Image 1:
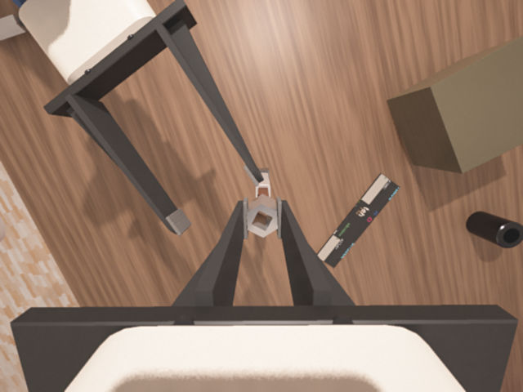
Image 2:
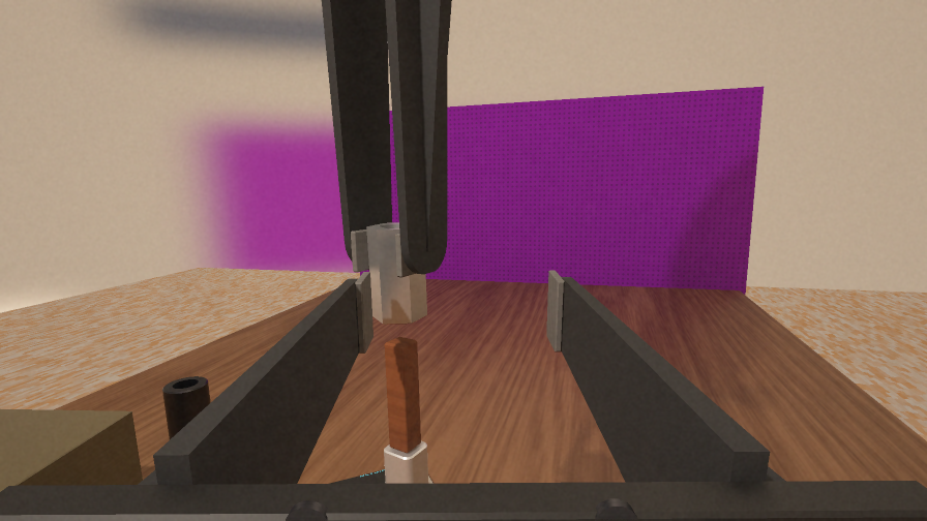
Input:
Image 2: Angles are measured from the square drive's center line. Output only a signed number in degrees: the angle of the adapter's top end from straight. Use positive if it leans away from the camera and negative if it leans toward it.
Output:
-3
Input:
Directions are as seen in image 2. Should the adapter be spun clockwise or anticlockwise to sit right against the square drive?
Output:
anticlockwise
